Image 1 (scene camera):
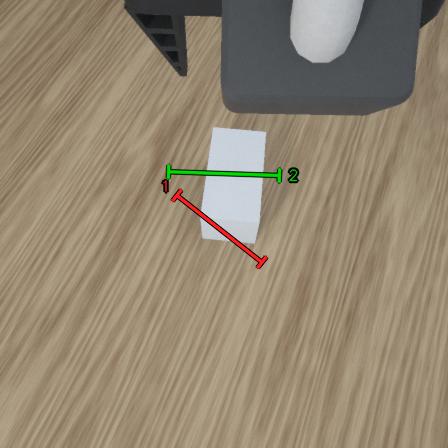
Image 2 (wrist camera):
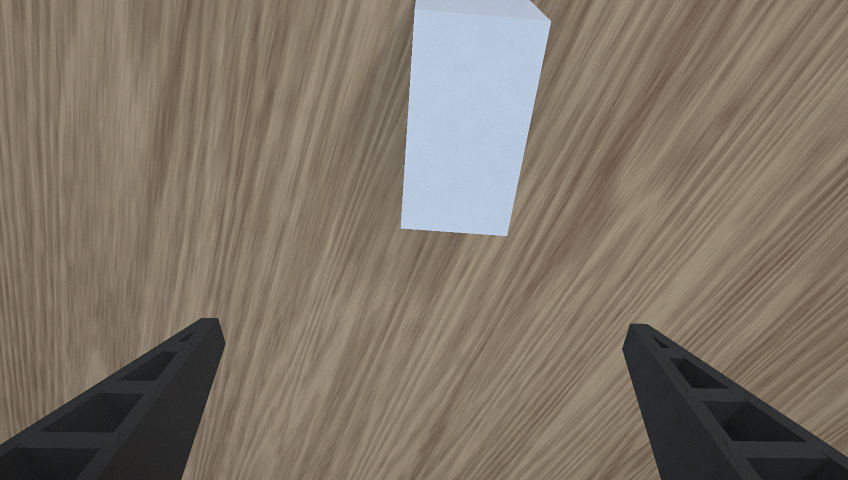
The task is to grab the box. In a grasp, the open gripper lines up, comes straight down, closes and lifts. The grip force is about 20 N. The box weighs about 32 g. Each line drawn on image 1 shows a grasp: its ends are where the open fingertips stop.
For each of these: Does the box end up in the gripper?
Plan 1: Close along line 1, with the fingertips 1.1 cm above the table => No.
